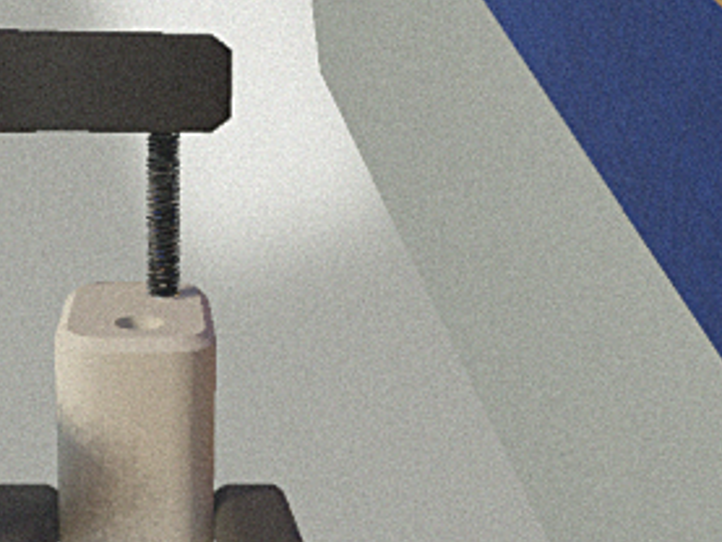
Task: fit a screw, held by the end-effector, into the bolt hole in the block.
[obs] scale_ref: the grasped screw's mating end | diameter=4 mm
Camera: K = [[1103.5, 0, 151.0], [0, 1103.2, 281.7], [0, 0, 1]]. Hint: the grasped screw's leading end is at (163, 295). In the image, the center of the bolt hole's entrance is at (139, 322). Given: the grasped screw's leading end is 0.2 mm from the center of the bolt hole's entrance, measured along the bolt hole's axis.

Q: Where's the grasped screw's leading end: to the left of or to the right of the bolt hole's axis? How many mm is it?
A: 2.6 mm right
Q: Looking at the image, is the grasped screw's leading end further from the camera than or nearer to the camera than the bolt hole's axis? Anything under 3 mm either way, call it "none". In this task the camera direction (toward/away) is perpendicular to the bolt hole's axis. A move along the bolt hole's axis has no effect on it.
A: Further
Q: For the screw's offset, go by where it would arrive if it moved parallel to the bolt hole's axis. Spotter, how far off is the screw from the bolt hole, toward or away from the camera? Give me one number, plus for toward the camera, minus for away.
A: -10.4 mm
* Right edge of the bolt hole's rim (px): (164, 322)
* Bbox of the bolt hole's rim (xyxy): [113, 315, 164, 329]
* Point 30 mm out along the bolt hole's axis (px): (138, 16)
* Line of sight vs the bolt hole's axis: 73.9°
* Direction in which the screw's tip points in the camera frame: [0.00, 0.97, 0.24]
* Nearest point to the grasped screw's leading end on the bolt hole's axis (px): (139, 321)
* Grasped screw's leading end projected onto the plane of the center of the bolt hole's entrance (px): (163, 296)
